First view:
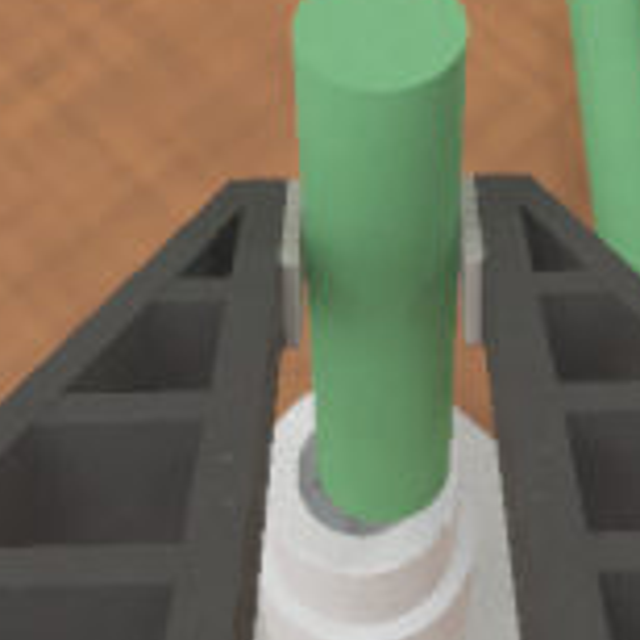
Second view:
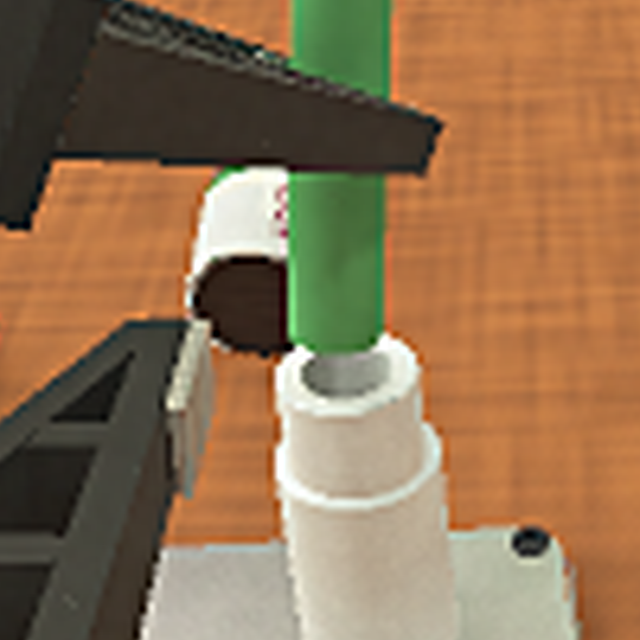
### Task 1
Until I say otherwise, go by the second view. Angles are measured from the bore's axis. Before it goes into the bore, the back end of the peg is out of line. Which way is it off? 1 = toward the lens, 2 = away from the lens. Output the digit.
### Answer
2
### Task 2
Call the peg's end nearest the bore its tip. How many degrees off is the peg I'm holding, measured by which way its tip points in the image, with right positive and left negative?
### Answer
-7°
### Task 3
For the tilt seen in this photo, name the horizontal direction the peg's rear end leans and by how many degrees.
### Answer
Right, 7°
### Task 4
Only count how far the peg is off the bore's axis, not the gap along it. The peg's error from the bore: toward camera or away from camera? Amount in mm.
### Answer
Toward camera, 3 mm.
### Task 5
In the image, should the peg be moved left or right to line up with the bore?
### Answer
Right
